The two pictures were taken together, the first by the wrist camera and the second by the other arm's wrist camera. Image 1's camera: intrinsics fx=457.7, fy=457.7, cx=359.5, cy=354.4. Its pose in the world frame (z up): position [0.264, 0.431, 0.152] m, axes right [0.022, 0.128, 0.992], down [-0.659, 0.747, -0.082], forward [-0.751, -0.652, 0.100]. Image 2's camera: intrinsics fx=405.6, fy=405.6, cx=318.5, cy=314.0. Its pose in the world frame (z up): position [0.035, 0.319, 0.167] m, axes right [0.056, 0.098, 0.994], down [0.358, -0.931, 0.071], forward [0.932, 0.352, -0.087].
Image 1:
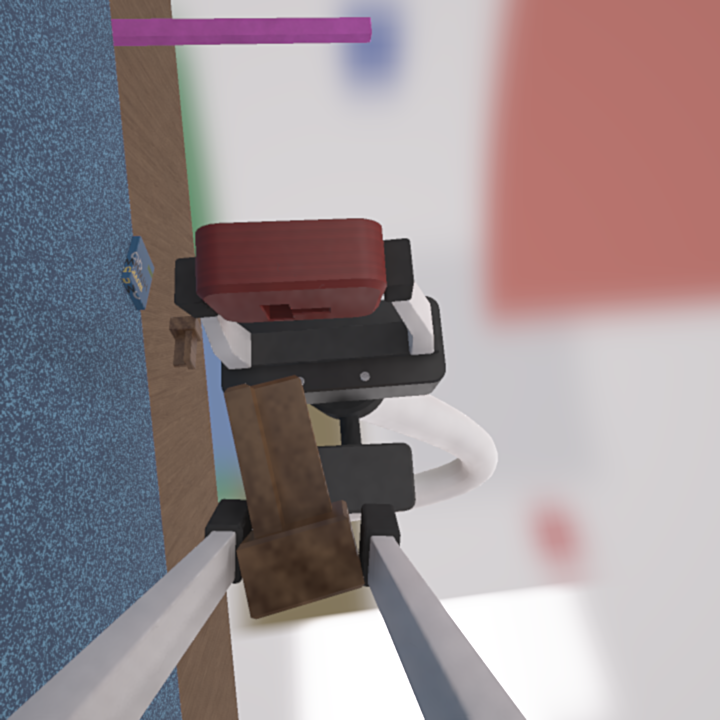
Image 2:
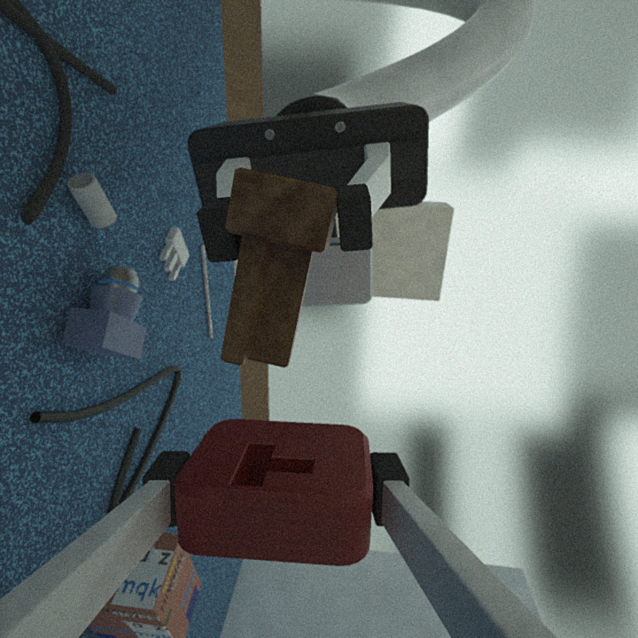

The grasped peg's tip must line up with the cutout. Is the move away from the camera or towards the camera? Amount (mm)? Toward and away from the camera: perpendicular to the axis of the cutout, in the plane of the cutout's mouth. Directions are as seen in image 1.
away, 17.5 mm
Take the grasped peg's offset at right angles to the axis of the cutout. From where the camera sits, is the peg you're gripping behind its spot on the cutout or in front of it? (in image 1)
In front
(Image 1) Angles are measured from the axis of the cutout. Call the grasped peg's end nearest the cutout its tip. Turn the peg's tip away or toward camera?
toward
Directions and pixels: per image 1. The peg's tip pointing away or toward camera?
away
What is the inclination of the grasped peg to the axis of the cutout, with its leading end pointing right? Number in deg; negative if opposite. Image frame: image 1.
-10.8
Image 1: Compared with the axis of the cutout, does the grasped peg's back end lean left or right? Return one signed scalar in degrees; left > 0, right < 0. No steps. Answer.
-10.8
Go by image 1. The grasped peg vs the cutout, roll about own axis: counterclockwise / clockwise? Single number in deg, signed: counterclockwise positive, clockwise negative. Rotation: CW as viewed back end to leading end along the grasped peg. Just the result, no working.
0.0
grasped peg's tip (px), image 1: (265, 383)
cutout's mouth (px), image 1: (297, 311)
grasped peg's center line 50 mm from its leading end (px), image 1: (307, 564)
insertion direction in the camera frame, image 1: [-0.06, -0.99, 0.13]
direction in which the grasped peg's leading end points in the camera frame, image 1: [-0.25, -0.96, 0.15]
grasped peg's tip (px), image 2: (258, 360)
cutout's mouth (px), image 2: (276, 463)
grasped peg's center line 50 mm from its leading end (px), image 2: (289, 202)
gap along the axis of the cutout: 24.7 mm
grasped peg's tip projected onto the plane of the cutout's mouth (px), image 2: (259, 430)
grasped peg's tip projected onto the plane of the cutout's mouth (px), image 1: (262, 298)
